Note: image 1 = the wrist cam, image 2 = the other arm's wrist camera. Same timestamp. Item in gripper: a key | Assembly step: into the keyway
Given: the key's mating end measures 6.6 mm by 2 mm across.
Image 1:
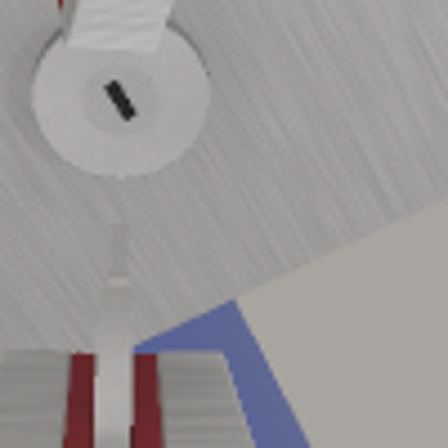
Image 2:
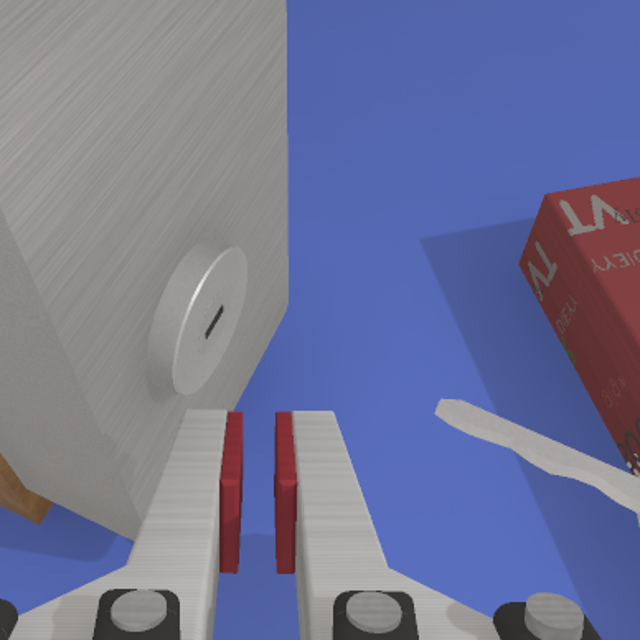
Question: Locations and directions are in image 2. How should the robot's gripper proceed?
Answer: Tilt the key's rear end 3° up in the image and 4° away from the camera, pivoting on its leading end. Twist it 30° counterclockwise, as seen from its rear end. Then guide it straight in.
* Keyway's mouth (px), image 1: (120, 100)
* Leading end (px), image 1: (120, 230)
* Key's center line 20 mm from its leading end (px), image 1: (118, 305)
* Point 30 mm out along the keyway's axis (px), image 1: (120, 187)
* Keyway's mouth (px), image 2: (214, 321)
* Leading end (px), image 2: (437, 406)
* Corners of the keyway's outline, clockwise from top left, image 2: (222, 303), (223, 310), (205, 340), (204, 333)
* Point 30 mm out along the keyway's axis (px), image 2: (369, 381)
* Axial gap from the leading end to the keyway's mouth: 4.20 cm
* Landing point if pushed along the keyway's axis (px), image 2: (214, 321)
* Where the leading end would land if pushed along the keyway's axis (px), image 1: (121, 100)
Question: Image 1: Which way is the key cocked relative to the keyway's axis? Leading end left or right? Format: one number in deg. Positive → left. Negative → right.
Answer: -1
